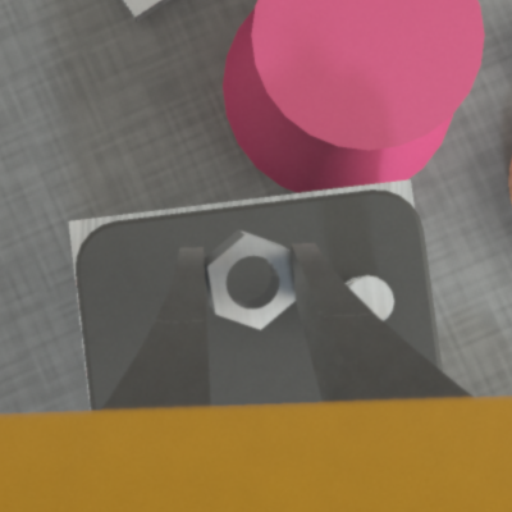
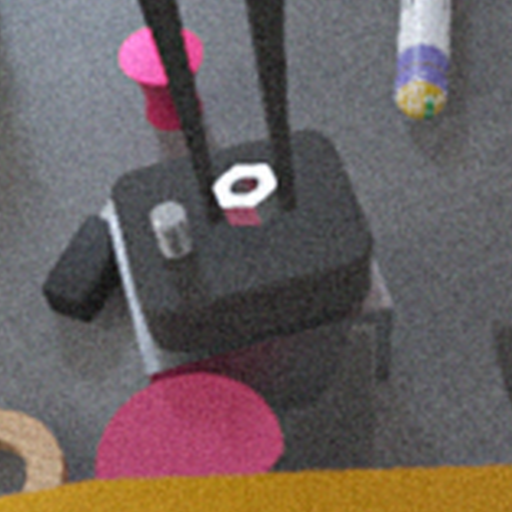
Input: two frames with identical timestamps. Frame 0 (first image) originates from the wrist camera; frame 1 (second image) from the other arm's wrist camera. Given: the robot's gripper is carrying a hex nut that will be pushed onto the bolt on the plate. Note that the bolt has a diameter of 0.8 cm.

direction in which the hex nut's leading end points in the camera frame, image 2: [0.16, 0.65, 0.74]
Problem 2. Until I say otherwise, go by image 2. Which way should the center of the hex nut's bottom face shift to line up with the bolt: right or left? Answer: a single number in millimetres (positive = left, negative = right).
19.7
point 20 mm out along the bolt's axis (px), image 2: (153, 158)
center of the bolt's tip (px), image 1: (369, 300)
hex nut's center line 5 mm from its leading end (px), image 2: (246, 191)
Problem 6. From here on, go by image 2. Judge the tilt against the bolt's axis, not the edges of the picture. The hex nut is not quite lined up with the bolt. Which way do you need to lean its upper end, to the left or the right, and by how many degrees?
To the right, 8°
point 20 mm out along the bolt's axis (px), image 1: (389, 300)
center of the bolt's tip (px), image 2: (168, 214)
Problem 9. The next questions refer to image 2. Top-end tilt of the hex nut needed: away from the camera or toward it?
The top end needs tilting 11° toward the camera.
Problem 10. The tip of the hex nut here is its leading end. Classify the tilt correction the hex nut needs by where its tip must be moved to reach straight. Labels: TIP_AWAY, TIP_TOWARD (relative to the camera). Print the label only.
TIP_AWAY
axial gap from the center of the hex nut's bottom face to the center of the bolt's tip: 2.9 mm
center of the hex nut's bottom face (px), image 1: (245, 275)
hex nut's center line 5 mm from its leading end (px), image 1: (250, 280)
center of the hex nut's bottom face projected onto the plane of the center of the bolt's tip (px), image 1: (244, 275)
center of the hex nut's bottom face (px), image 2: (252, 207)
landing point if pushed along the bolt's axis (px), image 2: (253, 214)
